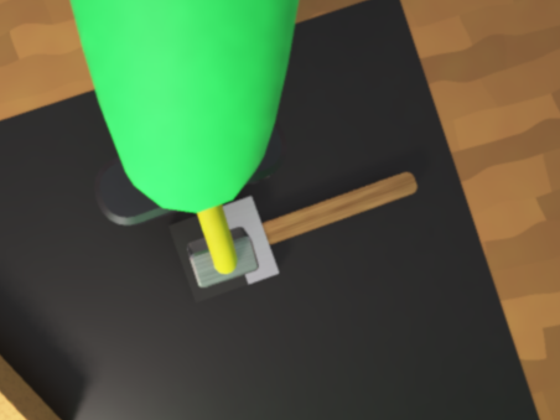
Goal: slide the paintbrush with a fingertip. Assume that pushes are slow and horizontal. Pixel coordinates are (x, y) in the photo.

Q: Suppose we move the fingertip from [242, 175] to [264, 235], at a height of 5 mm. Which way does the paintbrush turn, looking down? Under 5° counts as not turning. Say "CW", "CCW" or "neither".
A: neither

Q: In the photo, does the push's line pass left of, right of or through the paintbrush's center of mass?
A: Through it

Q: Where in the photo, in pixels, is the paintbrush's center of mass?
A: [264, 234]
